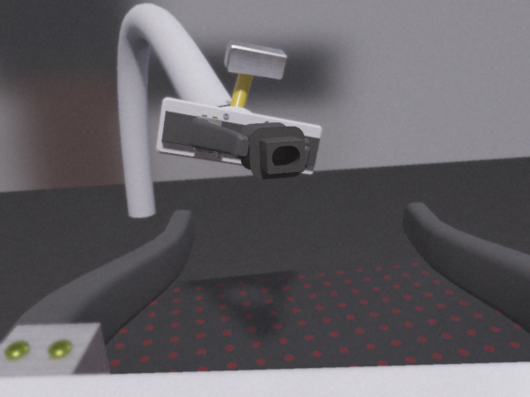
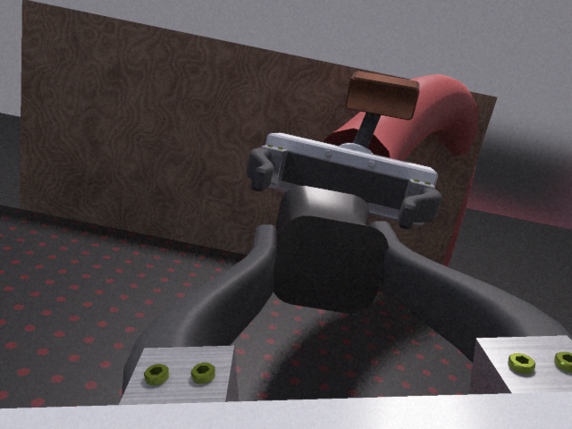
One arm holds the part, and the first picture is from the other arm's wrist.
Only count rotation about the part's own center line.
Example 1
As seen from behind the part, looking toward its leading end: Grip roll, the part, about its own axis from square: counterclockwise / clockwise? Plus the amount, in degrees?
clockwise, 13 degrees

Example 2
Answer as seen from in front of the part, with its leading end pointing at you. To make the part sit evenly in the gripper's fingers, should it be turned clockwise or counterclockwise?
clockwise

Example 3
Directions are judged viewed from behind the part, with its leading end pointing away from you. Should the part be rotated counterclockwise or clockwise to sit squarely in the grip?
counterclockwise

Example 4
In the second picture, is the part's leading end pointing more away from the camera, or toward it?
away

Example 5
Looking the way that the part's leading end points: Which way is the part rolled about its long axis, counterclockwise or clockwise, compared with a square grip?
clockwise
